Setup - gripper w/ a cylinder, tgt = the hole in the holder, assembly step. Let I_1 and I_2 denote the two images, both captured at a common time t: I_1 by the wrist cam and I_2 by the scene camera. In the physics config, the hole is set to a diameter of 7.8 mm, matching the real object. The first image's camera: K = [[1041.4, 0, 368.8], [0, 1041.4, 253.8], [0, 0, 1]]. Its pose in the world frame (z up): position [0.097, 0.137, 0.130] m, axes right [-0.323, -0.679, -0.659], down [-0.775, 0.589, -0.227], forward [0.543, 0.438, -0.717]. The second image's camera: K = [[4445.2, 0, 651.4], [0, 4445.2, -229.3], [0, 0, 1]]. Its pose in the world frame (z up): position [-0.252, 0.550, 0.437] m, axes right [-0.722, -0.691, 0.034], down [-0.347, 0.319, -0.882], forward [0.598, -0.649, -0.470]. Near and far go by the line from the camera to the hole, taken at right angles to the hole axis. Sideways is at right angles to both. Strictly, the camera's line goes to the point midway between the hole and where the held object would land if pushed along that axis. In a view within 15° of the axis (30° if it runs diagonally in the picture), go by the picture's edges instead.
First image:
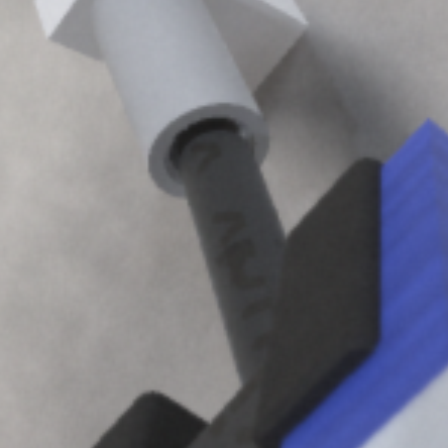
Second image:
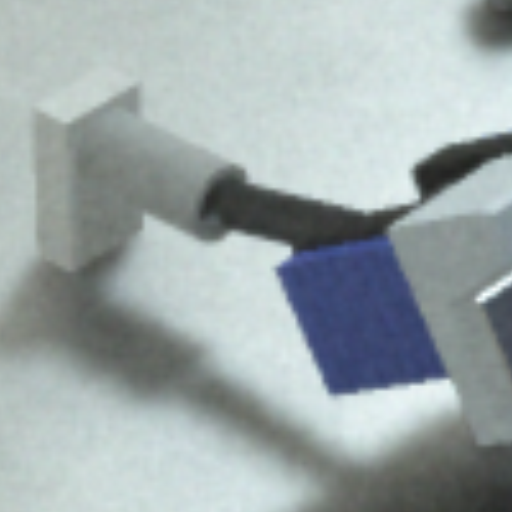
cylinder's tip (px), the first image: [216, 163]
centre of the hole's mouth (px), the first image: [210, 153]
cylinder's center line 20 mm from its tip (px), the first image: [262, 298]
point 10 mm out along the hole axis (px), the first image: [242, 224]
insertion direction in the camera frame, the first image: [-0.39, -0.71, 0.58]
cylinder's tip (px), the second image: [234, 205]
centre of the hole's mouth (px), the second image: [221, 204]
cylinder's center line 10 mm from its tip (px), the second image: [286, 218]
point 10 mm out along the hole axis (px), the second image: [271, 229]
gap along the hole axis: 2 mm
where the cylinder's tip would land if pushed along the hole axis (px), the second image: [223, 200]
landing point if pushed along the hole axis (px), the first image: [210, 148]
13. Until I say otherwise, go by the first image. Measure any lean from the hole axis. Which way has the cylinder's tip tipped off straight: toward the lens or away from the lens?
Away from the lens, by 10°.
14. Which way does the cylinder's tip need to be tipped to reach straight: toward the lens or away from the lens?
Toward the lens, by 10°.
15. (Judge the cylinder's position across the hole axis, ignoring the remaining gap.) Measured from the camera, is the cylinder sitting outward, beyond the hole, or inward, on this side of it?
Inward
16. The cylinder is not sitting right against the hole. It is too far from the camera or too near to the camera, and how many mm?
Too near to the camera, by 1 mm.
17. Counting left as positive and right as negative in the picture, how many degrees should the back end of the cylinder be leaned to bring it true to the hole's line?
-3°
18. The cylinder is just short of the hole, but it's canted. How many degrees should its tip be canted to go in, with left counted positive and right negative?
+3°
